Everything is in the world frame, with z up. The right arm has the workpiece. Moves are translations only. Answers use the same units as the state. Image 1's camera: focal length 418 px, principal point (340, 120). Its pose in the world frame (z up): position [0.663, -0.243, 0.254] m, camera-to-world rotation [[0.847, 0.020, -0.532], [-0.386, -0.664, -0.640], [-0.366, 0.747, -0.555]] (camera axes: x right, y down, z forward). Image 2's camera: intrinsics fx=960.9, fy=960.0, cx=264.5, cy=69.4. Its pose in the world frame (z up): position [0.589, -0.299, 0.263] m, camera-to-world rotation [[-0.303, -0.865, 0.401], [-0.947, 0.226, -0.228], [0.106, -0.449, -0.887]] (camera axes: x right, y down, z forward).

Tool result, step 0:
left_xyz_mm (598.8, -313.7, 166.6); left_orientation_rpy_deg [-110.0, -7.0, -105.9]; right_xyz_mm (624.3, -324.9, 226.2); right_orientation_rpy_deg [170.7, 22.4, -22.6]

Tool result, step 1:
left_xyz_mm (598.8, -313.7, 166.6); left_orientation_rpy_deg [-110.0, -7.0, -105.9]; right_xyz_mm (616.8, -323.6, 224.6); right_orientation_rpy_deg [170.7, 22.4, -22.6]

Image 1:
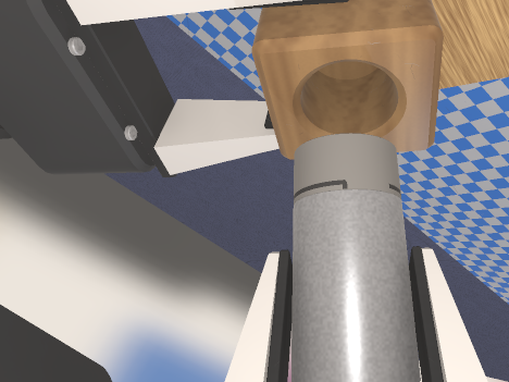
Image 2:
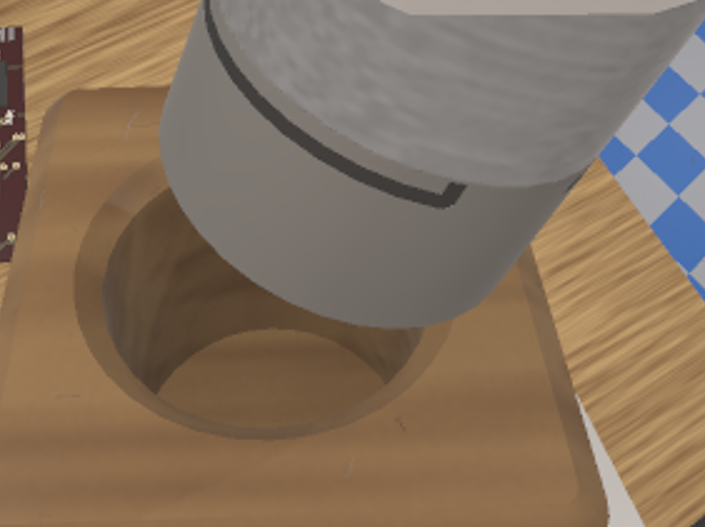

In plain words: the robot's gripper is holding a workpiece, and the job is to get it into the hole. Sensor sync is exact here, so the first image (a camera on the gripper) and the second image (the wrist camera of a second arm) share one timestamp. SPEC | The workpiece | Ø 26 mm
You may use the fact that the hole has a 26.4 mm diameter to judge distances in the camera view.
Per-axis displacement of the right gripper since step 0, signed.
(-7.5, 1.3, -1.6)
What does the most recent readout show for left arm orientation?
[-110.0, -7.0, -105.9]
